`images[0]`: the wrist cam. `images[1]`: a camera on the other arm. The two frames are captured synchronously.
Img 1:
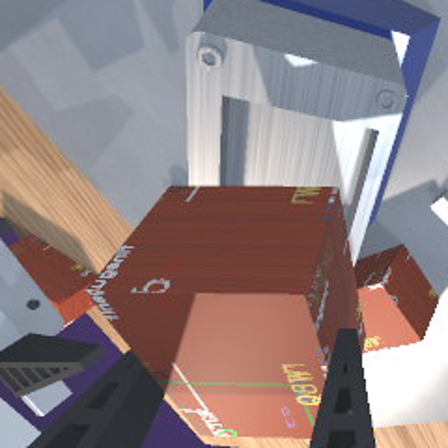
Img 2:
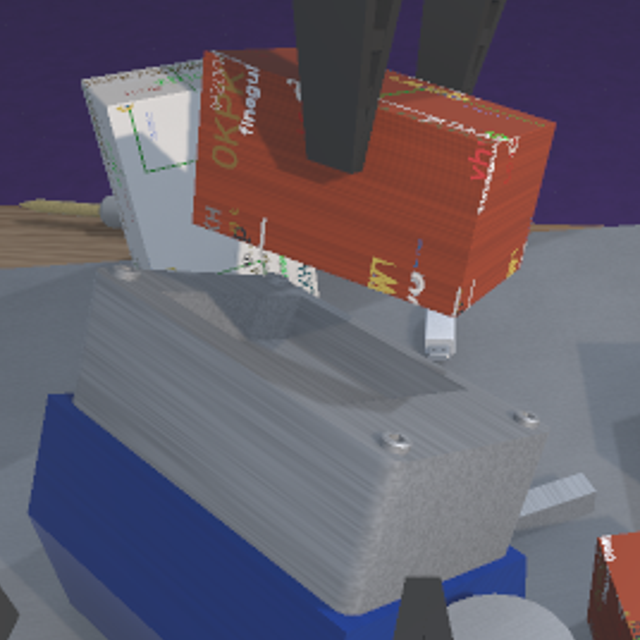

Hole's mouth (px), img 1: [291, 199]
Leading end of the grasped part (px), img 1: [282, 272]
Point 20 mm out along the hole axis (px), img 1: [285, 242]
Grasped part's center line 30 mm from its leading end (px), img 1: [248, 363]
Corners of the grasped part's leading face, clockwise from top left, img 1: [170, 185], [338, 186], [366, 335], [242, 333]
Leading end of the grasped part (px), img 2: [367, 247]
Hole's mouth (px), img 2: [317, 341]
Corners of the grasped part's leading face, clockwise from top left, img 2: [192, 223], [298, 191], [520, 268], [454, 318]
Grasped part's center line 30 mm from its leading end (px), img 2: [389, 111]
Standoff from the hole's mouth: 26 mm
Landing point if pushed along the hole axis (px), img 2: [338, 353]
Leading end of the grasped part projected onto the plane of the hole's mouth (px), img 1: [289, 214]
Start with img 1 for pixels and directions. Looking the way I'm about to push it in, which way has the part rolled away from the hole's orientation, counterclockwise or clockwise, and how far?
Counterclockwise, 20°.
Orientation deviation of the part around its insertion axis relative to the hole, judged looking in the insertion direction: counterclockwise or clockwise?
counterclockwise
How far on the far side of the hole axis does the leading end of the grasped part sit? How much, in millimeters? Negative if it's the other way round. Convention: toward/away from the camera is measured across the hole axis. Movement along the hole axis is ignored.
+7
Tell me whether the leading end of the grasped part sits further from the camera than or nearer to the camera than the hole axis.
Further
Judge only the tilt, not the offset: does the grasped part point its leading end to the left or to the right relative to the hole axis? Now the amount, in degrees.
Right, 10°
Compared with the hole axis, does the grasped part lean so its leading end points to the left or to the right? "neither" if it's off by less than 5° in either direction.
Right
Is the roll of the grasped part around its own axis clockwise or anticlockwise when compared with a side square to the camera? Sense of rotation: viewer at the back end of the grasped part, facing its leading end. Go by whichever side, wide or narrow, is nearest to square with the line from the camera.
Anticlockwise
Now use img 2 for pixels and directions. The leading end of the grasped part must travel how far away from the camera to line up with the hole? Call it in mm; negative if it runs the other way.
+4
